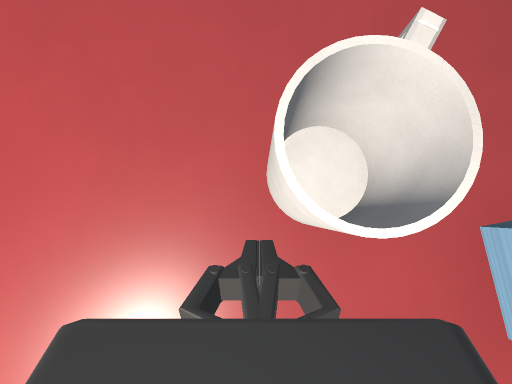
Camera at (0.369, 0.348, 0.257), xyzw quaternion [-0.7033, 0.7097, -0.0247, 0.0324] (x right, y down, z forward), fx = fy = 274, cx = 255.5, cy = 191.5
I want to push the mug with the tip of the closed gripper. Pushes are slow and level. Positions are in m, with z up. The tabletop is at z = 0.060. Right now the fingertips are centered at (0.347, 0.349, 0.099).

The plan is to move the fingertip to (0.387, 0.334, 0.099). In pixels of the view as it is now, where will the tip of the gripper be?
(283, 182)

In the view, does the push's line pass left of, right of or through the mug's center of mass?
Left of it

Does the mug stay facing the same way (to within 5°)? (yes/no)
no

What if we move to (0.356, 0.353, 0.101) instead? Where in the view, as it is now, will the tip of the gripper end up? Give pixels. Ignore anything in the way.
(251, 236)

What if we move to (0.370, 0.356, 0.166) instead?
(237, 208)

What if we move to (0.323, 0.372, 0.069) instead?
(224, 282)

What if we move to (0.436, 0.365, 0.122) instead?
(225, 83)

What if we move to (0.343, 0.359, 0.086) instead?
(242, 256)

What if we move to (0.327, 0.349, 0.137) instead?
(259, 312)

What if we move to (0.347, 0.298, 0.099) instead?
(348, 250)
